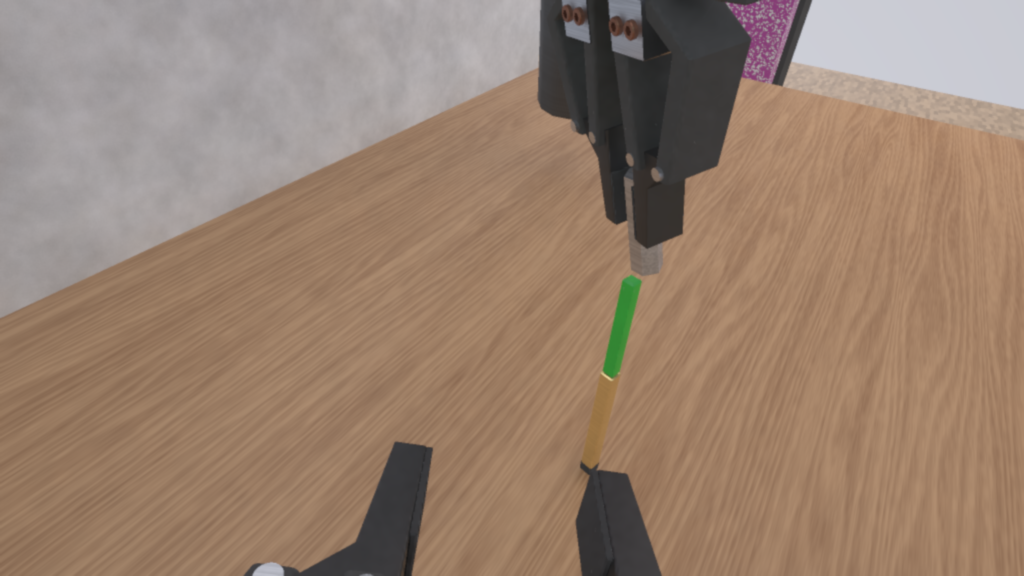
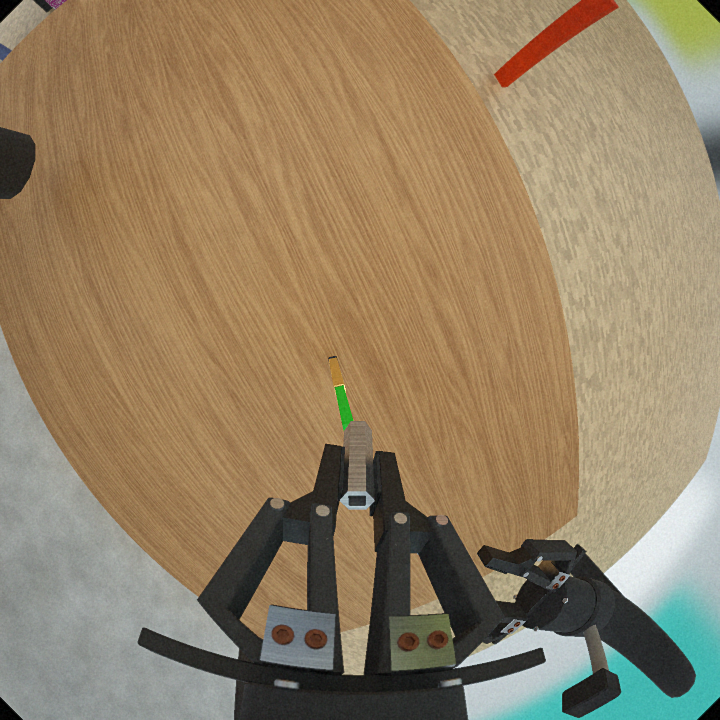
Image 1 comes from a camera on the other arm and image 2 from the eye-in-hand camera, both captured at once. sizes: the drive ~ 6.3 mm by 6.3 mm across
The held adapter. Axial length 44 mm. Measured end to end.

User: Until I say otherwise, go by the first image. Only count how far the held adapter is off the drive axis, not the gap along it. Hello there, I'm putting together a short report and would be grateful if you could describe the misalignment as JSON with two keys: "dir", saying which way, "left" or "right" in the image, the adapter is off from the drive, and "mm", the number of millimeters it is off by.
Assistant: {"dir": "right", "mm": 4.7}
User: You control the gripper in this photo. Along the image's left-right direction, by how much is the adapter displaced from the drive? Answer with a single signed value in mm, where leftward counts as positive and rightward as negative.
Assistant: -4.7 mm
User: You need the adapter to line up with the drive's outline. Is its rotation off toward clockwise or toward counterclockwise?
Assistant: It's off toward clockwise.
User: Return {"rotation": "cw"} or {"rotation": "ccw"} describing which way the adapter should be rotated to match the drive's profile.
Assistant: {"rotation": "ccw"}
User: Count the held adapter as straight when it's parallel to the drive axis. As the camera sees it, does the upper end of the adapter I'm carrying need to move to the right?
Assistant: Yes
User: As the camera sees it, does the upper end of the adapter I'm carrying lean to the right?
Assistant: No
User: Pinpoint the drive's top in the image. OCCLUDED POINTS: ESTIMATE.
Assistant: [632, 279]
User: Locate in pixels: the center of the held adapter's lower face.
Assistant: [647, 267]
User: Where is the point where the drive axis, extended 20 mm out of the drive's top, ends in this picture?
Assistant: [641, 240]
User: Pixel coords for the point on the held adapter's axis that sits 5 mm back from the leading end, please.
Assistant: [646, 257]
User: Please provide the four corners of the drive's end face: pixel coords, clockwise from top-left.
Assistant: [624, 278], [631, 273], [641, 279], [633, 284]
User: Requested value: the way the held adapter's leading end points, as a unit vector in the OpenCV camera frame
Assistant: [0.18, 0.79, 0.59]
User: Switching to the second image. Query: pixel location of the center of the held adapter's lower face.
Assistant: [358, 430]
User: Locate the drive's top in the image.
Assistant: [349, 429]
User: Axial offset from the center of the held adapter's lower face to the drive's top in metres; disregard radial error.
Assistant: 0.0074 m
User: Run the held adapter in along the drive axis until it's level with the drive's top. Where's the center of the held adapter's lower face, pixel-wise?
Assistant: [356, 423]
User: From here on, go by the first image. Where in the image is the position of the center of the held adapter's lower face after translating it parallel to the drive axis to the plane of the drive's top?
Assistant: [643, 281]
